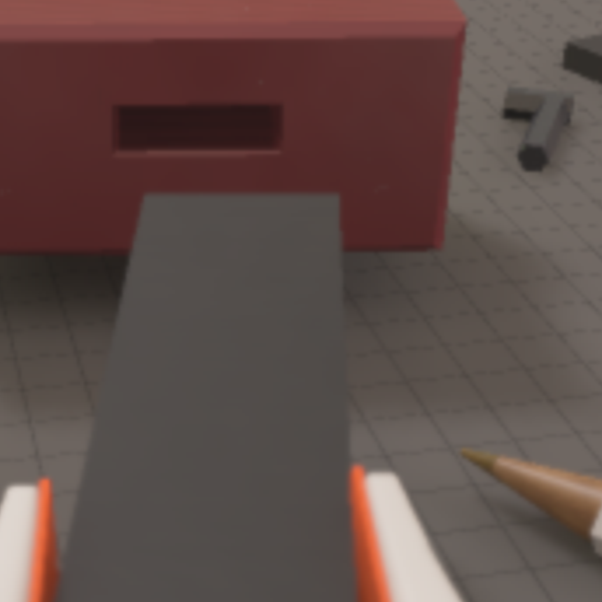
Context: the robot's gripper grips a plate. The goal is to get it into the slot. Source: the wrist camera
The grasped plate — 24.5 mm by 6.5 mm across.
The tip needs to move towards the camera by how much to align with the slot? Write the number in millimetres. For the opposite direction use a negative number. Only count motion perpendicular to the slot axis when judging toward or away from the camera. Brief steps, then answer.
Tip at (241, 217), slot at (197, 129)
Gap along the axis ≈ 42.9 mm
Pushed straight in, it lands at (225, 102)
Its miss has a component of 24.2 px closer to the camera
Scale that way ≈ 6.33 px/mm
Offset = 24.2 / 6.33 = 3.8 mm
Answer: -3.8

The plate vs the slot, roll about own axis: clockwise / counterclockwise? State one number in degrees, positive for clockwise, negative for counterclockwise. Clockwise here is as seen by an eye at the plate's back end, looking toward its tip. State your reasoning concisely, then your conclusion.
Across its tip, its midline runs from (145, 217) to (337, 218)
Matched to the slot, that would run from (145, 215) to (337, 220)
So it's rolled about 1° counterclockwise
Answer: -1

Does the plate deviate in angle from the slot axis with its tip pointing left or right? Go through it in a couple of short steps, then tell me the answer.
Tip at (241, 217)
50 mm back along its center line: (223, 426)
If it were straight, that would be at (269, 424)
The difference has a component of 46.5 px left
At about 10.06 px/mm, that's 46.5 / 10.06 = 4.6 mm
Its back end leans asin(4.6 / 50) = 5° that way, so its tip points right
Answer: right

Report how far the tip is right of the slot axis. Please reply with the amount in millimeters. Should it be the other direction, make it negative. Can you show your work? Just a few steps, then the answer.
Tip at (241, 217), slot at (197, 129)
Gap along the axis ≈ 42.9 mm
Pushed straight in, it lands at (225, 102)
Its miss has a component of 30.4 px right
Scale that way ≈ 6.56 px/mm
Offset = 30.4 / 6.56 = 4.6 mm
Answer: +4.6

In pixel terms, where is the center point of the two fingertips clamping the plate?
(202, 530)

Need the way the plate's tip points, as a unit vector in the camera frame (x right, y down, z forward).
[0.07, -0.57, 0.82]
